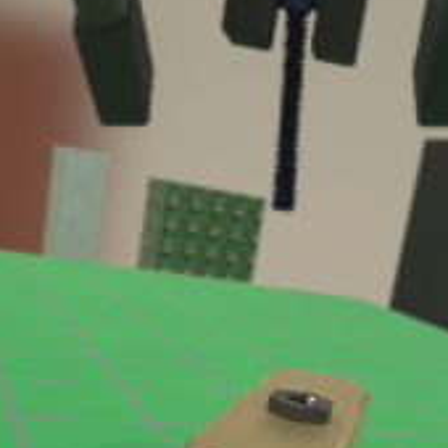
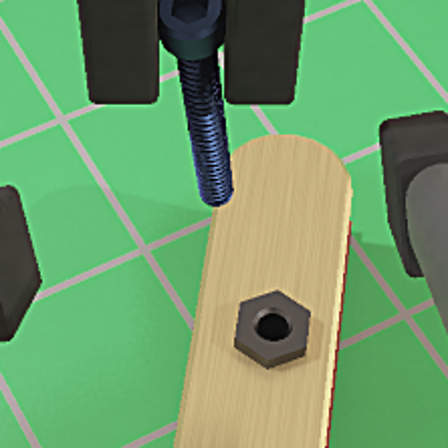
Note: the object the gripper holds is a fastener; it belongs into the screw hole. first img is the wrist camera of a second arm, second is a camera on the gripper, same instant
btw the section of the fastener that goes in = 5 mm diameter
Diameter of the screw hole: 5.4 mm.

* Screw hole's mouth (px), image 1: (302, 399)
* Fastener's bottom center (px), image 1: (283, 209)
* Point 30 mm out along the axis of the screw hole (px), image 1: (331, 249)
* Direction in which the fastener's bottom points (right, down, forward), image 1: [-0.08, 0.93, 0.36]
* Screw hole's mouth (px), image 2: (273, 324)
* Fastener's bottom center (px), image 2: (216, 192)
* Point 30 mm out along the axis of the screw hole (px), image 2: (286, 215)
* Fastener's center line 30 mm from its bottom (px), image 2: (196, 55)
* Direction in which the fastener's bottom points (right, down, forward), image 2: [0.08, 0.28, 0.96]
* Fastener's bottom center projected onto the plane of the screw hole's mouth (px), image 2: (212, 326)
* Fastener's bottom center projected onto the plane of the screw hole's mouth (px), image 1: (251, 389)

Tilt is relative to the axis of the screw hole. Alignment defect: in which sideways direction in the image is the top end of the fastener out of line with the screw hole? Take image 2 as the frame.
Left

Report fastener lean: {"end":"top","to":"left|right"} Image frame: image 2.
{"end":"top","to":"left"}

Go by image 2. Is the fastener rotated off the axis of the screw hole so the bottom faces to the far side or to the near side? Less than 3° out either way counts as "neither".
Far side

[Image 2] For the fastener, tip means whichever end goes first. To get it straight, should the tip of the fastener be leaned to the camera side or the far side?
Lean it 8° to the camera side.

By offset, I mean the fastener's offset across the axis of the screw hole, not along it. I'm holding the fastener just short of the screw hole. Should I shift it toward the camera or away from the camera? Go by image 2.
I should shift it away from the camera.
